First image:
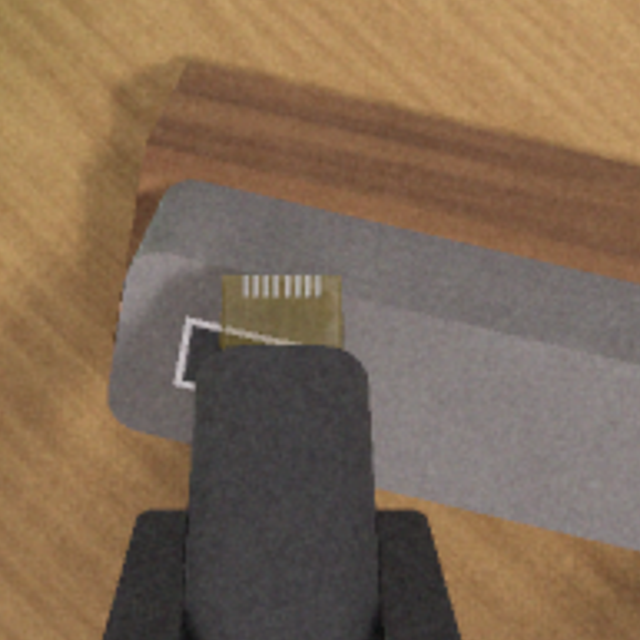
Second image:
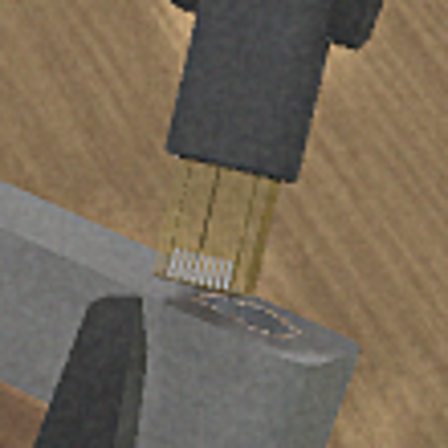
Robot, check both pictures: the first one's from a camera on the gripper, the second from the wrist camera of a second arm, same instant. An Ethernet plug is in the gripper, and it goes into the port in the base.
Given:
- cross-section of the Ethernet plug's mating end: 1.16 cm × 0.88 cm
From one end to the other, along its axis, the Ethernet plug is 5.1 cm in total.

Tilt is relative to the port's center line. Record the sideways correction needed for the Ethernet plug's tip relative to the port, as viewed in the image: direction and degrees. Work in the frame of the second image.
Left, 6°
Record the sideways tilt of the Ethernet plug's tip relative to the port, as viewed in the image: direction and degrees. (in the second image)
Right, 6°
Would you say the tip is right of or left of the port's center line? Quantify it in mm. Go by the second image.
left, 6.5 mm
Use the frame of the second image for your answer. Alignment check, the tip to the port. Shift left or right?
right
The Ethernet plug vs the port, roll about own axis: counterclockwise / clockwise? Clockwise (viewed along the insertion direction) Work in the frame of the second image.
counterclockwise
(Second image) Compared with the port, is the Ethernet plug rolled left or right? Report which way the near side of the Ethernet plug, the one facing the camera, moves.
right
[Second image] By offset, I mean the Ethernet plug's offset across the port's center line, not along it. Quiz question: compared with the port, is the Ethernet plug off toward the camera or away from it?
Toward it
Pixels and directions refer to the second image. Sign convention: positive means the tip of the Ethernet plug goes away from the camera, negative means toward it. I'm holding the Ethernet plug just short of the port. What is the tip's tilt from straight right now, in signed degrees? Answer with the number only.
-11
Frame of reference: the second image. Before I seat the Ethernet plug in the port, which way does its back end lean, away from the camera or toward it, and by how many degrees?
Away from the camera, by 11 degrees.
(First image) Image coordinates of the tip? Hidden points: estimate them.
x=281, y=300
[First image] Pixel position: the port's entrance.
x=242, y=365
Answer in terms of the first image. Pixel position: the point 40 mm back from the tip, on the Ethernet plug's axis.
x=281, y=585
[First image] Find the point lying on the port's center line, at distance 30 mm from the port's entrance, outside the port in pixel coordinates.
x=190, y=523
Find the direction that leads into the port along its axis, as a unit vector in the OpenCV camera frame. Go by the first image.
[0.14, -0.54, 0.83]
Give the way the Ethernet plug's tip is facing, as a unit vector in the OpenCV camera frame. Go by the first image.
[0.00, -0.68, 0.74]
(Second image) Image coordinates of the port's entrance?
x=248, y=315
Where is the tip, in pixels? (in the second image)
x=203, y=287
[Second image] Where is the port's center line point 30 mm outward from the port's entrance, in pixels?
x=325, y=96
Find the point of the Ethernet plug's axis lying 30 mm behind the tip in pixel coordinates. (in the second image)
x=258, y=49
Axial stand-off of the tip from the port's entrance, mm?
3.8 mm
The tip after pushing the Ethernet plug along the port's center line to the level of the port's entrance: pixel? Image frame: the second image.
x=193, y=315
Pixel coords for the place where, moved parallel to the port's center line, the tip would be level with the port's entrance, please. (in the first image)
x=287, y=283
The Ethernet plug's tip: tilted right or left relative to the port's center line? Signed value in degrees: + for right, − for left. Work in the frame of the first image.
-10
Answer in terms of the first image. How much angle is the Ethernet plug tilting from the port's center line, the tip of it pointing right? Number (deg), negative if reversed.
-10
